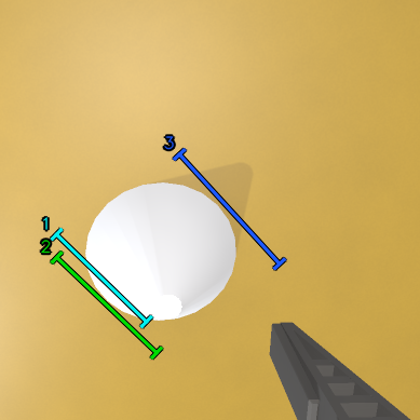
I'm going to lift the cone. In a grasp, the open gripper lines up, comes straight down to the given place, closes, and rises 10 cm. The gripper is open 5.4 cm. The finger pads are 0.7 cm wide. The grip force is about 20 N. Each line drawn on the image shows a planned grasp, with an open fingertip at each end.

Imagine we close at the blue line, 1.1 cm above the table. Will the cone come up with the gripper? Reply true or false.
false
